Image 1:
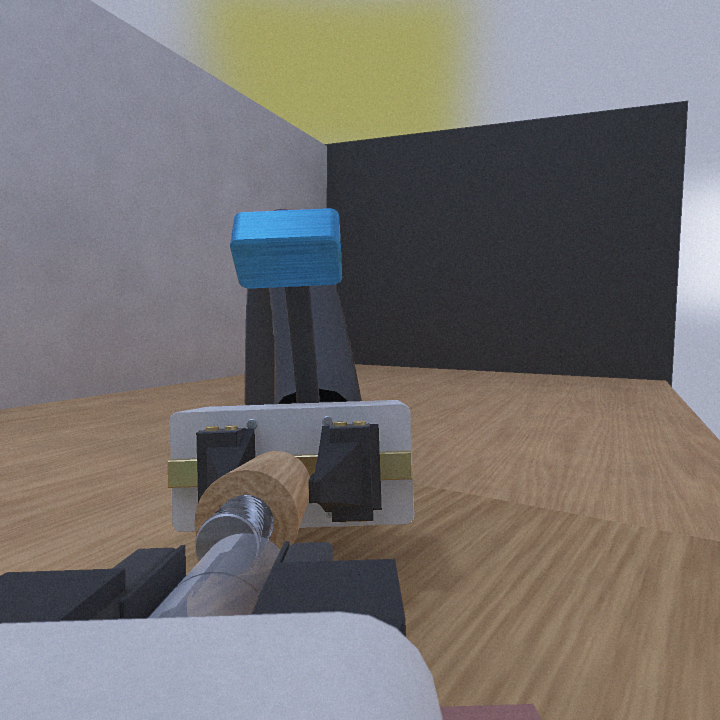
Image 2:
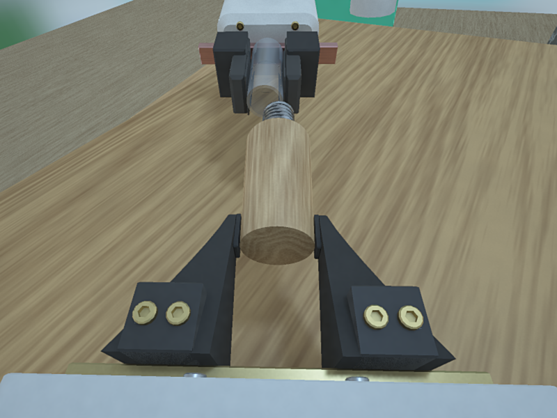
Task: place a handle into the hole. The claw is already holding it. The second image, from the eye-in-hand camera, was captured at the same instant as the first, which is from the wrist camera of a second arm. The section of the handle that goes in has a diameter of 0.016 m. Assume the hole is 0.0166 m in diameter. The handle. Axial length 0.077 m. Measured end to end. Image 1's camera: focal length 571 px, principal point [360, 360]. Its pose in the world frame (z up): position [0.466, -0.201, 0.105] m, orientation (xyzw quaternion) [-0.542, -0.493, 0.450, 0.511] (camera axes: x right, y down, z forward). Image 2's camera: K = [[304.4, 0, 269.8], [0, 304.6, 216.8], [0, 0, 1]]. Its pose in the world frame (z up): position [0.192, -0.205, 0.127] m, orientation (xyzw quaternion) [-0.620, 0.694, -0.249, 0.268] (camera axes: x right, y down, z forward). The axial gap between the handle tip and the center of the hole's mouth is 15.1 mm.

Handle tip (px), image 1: [226, 546]
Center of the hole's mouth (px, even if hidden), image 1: [244, 580]
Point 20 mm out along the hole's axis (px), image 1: [261, 551]
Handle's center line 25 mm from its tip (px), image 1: [247, 520]
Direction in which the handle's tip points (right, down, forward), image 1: [-0.01, -0.03, -1.00]
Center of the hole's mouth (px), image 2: [264, 102]
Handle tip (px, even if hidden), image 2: [278, 114]
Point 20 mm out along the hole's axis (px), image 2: [263, 125]
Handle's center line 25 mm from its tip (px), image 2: [278, 148]
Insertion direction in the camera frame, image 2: [0.02, -0.80, 0.60]
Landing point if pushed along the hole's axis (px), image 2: [278, 97]
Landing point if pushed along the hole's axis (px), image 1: [209, 567]
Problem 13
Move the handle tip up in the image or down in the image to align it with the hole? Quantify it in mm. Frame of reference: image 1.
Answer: 2.6 mm down
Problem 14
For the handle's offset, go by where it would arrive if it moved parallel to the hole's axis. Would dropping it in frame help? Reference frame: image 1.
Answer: Yes
